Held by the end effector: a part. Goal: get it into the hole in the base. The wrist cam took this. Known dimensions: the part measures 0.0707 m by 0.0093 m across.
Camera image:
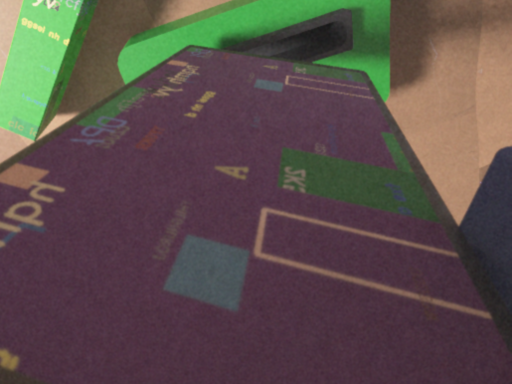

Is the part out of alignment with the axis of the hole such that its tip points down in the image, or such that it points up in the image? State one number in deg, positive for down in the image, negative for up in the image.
0
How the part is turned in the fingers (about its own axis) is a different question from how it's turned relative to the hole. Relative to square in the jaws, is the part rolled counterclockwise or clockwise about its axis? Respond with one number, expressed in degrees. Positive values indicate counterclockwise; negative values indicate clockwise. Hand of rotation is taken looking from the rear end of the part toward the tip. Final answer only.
-7
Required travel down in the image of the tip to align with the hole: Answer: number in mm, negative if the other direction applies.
0.3
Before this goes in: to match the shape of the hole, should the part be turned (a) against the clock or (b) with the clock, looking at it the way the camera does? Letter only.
a
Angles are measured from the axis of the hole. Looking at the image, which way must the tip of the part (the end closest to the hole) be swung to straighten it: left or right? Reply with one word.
left
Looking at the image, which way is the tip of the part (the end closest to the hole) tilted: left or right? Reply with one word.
right
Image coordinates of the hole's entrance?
[261, 59]
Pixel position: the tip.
[270, 68]
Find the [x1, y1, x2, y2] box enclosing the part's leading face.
[183, 45, 367, 93]
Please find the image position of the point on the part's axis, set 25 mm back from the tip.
[263, 87]
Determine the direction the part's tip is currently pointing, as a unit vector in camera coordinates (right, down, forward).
[0.28, -0.50, 0.82]
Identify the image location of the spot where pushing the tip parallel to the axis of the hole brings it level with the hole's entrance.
[261, 59]
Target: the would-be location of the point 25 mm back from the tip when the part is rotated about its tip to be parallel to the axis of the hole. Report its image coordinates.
[289, 89]
